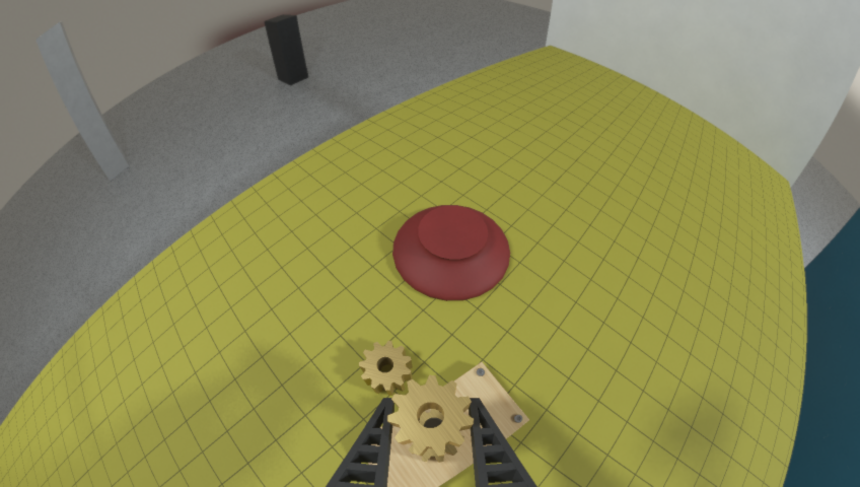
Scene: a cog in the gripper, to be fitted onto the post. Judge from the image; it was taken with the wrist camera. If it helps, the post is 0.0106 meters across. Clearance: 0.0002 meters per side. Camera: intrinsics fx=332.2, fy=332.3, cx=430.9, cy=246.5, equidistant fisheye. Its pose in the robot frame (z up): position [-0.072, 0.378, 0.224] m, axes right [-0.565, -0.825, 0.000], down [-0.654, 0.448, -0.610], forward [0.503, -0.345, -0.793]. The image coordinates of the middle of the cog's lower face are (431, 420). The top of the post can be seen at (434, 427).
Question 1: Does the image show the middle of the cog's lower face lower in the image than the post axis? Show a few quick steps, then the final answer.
Bottom at (431, 420), post at (434, 427)
Gap along the axis ≈ 10.0 mm
Pushed straight on, it lands at (431, 423)
Its miss has a component of 4.4 px toward the top of the picture
Scale that way ≈ 2.01 px/mm
Offset = 4.4 / 2.01 = 2.2 mm
So: No
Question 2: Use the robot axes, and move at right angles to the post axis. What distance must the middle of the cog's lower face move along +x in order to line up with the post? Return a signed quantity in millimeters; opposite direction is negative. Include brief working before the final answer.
Move right ≈ 1.1 mm, along [-0.57, -0.82, 0.00]
Move toward the bottom of the picture ≈ 2.2 mm, along [-0.82, 0.57, 0.00]
x: 1.1 × -0.57 + 2.2 × -0.82 = -2.4 mm
So: -2.4
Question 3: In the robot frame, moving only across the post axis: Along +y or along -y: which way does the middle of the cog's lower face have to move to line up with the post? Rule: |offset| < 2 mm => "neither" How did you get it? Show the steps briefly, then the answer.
Move right ≈ 1.1 mm, along [-0.57, -0.82, 0.00]
Move toward the bottom of the picture ≈ 2.2 mm, along [-0.82, 0.57, 0.00]
y: 1.1 × -0.82 + 2.2 × 0.57 = 0.4 mm
So: neither
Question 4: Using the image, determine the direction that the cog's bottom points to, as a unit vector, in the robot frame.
[-0.02, -0.03, -1.00]
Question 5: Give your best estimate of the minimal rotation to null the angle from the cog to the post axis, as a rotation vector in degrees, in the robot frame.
[2, -1, 0]
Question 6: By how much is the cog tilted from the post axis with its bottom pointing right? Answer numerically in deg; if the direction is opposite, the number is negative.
+2
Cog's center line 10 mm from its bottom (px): (431, 417)
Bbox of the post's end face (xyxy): [424, 418, 443, 436]
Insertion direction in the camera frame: [0.00, 0.61, 0.79]
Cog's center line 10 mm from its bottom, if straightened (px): (432, 417)
